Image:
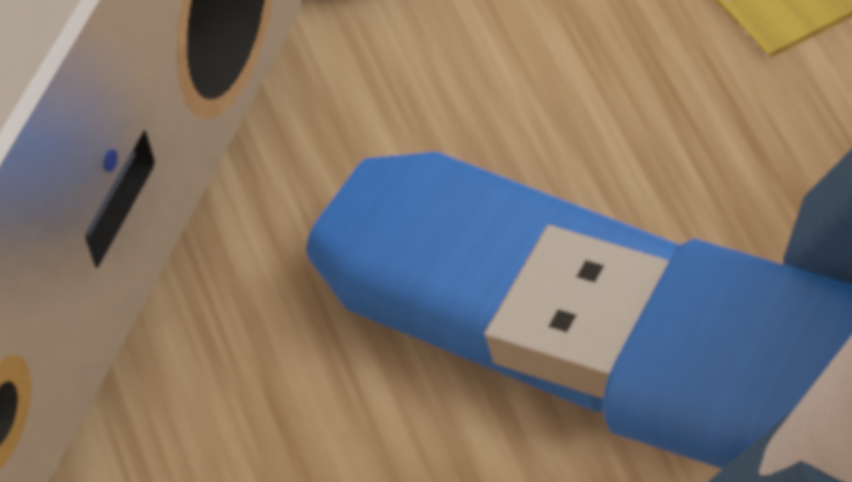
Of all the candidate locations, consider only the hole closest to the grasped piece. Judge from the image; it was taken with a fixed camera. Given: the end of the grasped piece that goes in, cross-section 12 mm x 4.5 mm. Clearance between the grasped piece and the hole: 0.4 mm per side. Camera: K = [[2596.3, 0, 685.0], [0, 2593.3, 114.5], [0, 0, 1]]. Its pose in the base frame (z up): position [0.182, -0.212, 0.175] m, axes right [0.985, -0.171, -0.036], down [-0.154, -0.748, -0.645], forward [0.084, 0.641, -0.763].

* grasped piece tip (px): (519, 292)
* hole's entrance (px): (121, 198)
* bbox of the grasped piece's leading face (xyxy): [482, 222, 555, 364]
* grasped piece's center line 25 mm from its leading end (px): (794, 378)
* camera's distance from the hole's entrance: 23.6 cm
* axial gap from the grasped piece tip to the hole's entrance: 39.0 mm
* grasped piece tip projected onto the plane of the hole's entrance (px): (95, 196)
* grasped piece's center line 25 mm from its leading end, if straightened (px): (808, 358)
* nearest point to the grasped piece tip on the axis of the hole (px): (536, 292)
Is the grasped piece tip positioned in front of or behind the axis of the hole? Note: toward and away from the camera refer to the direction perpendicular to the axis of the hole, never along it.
in front
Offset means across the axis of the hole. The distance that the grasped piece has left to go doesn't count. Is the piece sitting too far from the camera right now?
No
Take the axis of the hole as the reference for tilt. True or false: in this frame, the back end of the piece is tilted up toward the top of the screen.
False
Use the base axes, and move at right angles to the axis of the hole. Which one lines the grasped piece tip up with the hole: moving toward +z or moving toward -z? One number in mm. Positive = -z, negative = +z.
4.2
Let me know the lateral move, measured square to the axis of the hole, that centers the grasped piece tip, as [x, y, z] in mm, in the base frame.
[1.4, 2.9, -4.2]
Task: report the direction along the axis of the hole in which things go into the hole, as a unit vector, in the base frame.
[-0.89, 0.45, 0.00]
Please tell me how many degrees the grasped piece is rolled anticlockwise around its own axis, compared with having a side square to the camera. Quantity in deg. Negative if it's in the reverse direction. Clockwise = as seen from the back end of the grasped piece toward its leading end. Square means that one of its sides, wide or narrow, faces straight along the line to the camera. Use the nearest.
-30.3
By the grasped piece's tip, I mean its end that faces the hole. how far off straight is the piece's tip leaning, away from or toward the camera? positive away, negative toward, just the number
+7.5°
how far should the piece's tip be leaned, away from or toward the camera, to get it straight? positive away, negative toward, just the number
-7.5°
